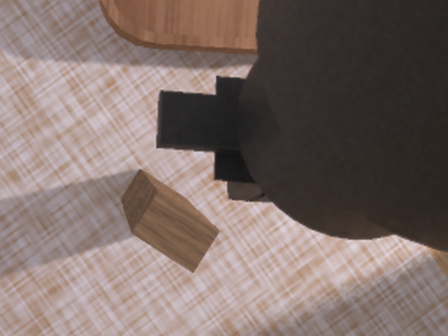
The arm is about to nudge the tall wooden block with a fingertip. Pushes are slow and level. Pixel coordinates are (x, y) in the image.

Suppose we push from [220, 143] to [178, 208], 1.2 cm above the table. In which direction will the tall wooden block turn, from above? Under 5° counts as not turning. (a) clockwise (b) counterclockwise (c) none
a

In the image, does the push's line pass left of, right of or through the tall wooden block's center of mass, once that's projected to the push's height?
Right of it

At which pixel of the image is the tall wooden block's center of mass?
[162, 212]

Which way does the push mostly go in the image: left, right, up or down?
down
